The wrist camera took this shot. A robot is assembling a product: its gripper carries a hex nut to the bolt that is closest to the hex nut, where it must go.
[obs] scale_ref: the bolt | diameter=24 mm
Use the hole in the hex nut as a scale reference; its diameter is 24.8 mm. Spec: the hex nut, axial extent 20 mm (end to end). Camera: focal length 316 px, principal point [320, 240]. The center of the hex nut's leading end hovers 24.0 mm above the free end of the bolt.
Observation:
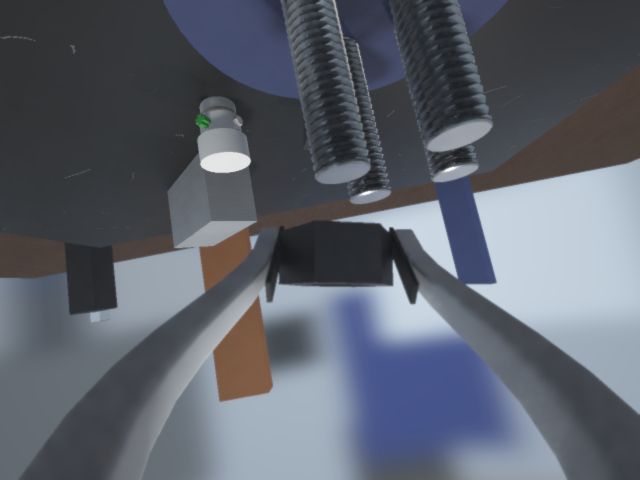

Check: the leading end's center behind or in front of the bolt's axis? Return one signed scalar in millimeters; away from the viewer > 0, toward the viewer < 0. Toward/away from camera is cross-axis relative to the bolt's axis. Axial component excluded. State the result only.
-3.9
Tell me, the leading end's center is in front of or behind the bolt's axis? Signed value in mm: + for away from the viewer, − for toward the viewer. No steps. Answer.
-3.9
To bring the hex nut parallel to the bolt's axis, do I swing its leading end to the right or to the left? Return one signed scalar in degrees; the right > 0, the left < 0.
-11
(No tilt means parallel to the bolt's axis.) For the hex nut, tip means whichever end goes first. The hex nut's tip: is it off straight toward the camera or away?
Away, by 3°.
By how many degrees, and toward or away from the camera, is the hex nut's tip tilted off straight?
3 degrees, away from the camera.
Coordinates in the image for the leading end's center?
[337, 232]
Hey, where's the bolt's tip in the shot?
[343, 174]
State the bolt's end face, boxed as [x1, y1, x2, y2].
[317, 163, 369, 184]
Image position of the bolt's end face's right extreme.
[369, 168]
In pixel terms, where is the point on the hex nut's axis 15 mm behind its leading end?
[337, 271]
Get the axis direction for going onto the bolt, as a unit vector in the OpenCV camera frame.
[-0.18, -0.97, 0.14]
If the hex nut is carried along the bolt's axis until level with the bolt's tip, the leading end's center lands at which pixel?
[326, 175]
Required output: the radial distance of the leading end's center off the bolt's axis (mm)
8.0 mm
